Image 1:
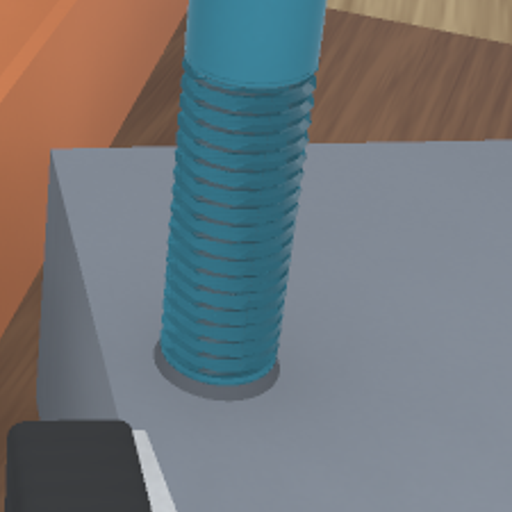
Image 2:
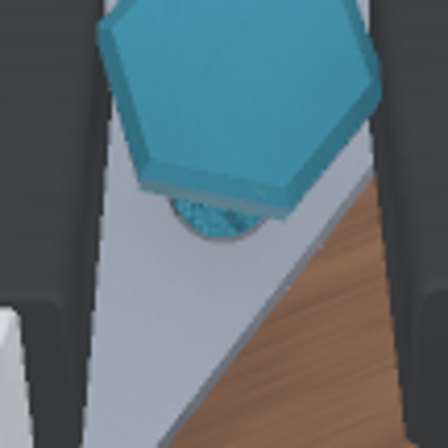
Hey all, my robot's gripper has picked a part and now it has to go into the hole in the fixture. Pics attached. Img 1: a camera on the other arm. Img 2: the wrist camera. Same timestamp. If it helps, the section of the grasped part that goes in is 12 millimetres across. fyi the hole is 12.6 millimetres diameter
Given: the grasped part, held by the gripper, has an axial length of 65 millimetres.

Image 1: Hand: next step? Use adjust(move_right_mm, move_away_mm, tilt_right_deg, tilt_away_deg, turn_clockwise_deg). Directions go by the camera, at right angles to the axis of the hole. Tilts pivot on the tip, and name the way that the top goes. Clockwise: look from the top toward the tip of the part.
adjust(0.0, 0.0, 1, 1, 0)
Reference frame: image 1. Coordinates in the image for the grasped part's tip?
[217, 350]
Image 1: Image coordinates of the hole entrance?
[216, 360]
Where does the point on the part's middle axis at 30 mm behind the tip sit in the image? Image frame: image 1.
[247, 88]
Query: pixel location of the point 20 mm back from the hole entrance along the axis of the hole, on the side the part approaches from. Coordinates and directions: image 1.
[239, 192]
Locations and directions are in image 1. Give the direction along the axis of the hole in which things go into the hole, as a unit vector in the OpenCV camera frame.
[-0.01, 0.87, 0.50]
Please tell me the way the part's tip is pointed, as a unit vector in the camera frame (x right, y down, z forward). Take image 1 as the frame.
[0.02, 0.86, 0.50]
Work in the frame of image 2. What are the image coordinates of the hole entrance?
[223, 182]
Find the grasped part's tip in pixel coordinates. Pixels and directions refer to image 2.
[223, 180]
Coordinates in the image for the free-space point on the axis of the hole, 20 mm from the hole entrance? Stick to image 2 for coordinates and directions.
[223, 151]
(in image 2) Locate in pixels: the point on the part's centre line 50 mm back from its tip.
[235, 94]
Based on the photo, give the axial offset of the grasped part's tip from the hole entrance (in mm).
1 mm
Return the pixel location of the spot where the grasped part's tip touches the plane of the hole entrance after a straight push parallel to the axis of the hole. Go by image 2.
[223, 182]
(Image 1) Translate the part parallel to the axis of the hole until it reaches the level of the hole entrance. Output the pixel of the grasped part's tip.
[216, 360]
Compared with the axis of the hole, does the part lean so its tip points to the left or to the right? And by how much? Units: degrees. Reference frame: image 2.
Left, 1°
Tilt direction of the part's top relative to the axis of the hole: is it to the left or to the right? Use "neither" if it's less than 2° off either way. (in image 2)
neither
